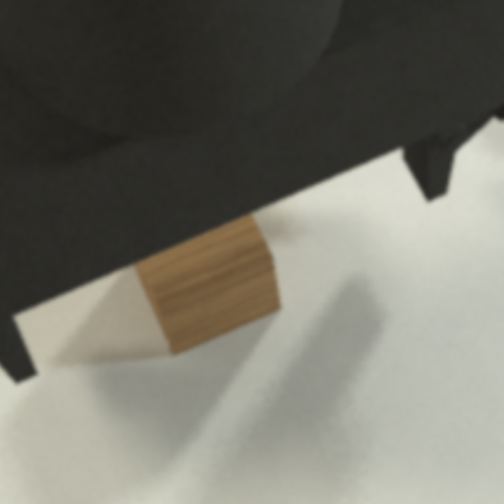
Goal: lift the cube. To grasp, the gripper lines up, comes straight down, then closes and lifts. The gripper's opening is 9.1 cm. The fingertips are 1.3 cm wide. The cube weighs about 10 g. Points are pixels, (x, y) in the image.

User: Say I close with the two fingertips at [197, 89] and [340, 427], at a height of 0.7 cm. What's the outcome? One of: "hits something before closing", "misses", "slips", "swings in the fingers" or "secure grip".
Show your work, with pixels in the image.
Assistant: Way in: clear.
The fingers overlap it by 1.9 cm from their tips.
Width at the pads: 2.5 cm
Once gripped, the pads press on it head-on.
Weight: about 10 g
Center of mass: [199, 259], 1.2 cm horizontally from the middle of where it's gripped
The pads can hold that.
Answer: secure grip
